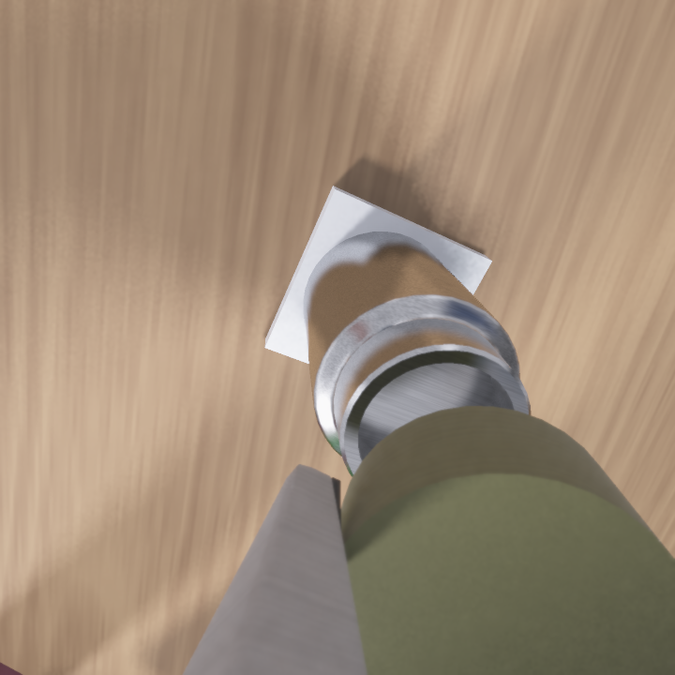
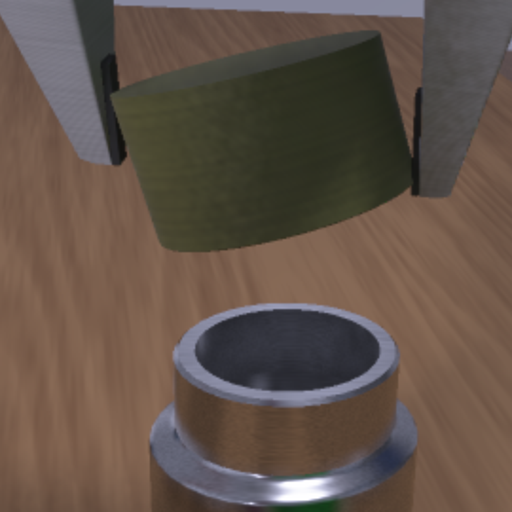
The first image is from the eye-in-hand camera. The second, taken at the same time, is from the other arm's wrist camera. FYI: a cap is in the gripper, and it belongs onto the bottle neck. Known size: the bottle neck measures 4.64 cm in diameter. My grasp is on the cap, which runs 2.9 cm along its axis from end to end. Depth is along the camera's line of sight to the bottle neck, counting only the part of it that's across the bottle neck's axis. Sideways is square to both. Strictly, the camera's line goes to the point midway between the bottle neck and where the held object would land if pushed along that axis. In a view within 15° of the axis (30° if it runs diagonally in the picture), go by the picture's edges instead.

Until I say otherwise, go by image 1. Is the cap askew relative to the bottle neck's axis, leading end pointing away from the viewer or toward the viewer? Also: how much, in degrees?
Away, 17.2°
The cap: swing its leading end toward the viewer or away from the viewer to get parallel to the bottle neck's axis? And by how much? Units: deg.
Toward, 17.2°
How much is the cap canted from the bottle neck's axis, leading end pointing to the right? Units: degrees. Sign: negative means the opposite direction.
6.3
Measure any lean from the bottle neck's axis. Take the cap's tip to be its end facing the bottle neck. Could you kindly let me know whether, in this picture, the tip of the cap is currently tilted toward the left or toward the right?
The tip is tilted toward the right.
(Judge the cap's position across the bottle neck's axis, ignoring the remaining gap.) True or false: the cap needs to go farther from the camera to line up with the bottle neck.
False
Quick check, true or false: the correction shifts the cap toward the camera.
True
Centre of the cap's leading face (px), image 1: [476, 538]
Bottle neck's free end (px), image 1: [437, 435]
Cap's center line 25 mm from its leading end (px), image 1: [496, 631]
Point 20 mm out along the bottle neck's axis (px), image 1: [462, 489]
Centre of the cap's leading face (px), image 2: [290, 206]
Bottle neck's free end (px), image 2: [289, 347]
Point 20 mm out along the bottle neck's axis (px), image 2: [291, 259]
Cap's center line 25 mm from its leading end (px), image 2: [254, 82]
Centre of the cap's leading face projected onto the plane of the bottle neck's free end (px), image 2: [287, 350]
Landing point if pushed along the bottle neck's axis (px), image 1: [433, 440]
